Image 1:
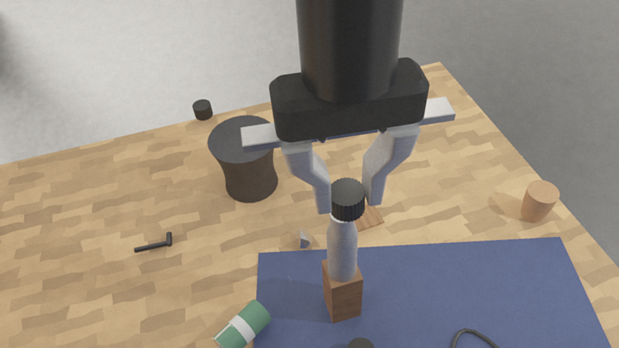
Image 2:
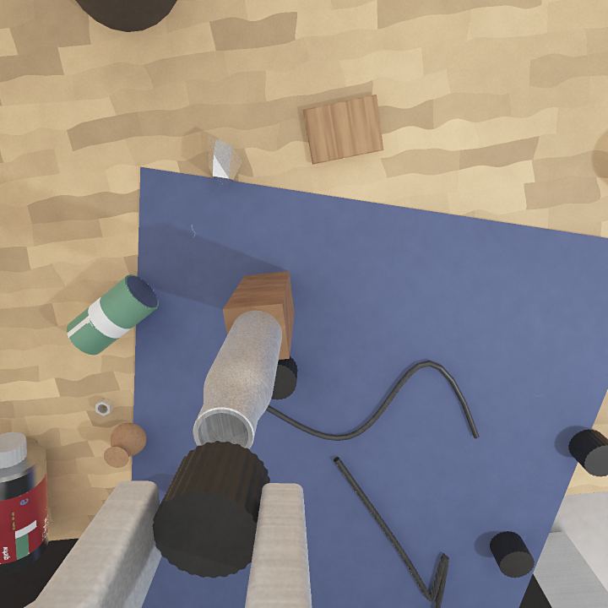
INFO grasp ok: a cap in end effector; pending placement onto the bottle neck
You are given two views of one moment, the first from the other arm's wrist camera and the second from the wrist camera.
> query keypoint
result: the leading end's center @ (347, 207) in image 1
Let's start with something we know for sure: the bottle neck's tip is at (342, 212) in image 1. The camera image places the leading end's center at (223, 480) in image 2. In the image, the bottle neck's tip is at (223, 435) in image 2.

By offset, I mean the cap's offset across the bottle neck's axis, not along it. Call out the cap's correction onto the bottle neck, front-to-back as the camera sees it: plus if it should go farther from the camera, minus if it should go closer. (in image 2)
-4.6 mm

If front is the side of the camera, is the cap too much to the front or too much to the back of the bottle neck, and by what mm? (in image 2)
Too much to the back, 4.6 mm.

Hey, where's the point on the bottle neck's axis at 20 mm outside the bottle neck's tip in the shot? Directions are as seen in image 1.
(342, 195)

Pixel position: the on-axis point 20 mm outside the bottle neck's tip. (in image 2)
(207, 483)

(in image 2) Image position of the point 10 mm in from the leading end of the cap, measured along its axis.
(214, 509)

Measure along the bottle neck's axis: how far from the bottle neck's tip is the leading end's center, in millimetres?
12.6 mm

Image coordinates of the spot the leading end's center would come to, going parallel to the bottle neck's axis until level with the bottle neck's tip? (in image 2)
(232, 451)

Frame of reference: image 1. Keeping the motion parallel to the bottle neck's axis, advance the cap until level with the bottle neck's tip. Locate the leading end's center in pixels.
(347, 218)

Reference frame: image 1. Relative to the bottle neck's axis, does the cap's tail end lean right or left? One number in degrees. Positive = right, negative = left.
-2

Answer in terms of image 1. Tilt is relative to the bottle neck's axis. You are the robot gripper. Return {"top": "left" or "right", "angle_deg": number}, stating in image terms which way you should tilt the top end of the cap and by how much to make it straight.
{"top": "right", "angle_deg": 2}
